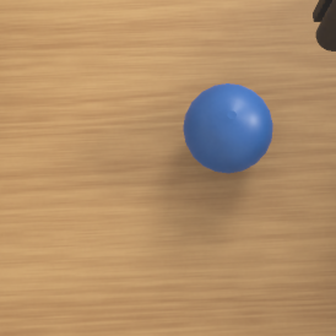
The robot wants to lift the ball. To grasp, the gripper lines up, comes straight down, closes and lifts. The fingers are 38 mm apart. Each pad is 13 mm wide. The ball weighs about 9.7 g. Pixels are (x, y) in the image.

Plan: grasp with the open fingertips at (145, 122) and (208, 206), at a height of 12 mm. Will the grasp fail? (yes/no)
yes
